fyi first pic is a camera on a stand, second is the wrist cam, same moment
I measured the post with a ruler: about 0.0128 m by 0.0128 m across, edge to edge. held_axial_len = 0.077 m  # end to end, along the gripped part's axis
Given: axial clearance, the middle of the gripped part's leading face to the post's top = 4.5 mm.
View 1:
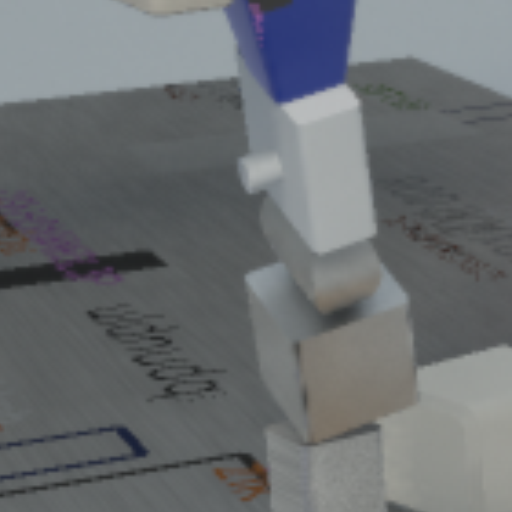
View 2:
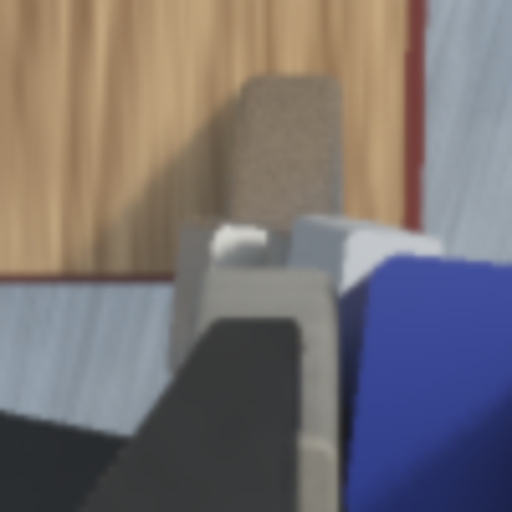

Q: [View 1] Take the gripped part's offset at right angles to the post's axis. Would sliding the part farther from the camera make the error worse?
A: Yes
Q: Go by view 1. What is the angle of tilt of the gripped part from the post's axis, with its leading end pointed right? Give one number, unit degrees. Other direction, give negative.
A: 3
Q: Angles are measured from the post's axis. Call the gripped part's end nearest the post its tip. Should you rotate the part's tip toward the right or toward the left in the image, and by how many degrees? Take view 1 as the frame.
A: Toward the left, 3°
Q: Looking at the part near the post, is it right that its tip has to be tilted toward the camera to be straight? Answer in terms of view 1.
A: Yes
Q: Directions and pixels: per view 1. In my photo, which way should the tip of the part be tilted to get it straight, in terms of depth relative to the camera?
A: Toward the camera
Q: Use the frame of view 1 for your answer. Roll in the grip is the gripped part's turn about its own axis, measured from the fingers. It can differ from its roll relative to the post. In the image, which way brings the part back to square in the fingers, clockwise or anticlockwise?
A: anticlockwise
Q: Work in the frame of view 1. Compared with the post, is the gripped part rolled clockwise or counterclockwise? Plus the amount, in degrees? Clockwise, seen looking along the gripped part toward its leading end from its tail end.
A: clockwise, 9°
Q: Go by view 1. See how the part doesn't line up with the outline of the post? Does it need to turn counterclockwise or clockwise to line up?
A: counterclockwise
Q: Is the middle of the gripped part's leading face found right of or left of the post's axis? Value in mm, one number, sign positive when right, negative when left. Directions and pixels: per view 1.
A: 3
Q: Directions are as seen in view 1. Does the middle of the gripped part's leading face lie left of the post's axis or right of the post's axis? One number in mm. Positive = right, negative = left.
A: 3
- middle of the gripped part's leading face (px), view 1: (340, 390)
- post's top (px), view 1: (323, 427)
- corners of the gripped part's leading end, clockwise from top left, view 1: (259, 377), (371, 335), (423, 403), (308, 447)
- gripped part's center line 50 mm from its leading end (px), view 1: (297, 84)
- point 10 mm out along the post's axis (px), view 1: (318, 356)
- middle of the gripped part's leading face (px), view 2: (251, 302)
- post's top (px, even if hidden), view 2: (284, 280)
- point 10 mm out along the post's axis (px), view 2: (282, 320)
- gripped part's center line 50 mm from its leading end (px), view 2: (377, 357)
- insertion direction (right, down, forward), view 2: [-0.01, -0.38, 0.92]
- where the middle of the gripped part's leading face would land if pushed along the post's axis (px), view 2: (252, 284)
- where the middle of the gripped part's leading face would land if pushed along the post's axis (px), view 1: (342, 421)
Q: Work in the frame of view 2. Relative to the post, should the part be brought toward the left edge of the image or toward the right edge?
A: It should be brought toward the right edge.
